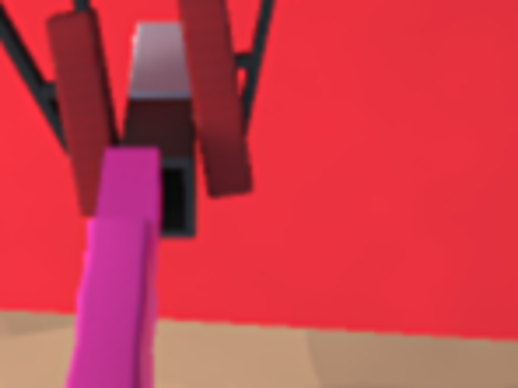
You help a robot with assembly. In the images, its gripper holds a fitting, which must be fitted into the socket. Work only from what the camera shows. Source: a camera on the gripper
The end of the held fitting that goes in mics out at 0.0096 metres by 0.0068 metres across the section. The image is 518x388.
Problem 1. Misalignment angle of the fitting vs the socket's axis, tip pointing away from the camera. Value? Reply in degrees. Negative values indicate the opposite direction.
-11
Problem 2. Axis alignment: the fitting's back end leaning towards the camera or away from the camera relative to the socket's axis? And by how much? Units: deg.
11° away
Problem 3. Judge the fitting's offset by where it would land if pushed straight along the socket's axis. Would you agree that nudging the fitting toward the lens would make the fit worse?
Yes
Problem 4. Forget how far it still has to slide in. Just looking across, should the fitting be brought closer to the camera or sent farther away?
farther away
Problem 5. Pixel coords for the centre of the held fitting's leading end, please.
x=134, y=174
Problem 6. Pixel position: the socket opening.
x=157, y=201
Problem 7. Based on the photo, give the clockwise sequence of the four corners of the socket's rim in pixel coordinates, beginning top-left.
x=128, y=169, x=184, y=168, x=185, y=232, x=131, y=232
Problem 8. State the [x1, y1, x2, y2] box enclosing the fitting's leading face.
[106, 148, 160, 199]
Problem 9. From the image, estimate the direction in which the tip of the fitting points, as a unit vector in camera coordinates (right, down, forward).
[0.04, -0.63, 0.77]
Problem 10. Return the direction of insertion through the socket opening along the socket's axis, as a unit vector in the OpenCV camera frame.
[0.03, -0.47, 0.88]
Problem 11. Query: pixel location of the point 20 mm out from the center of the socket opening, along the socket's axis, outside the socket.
x=150, y=296
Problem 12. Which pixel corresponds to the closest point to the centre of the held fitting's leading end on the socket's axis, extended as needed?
x=156, y=213
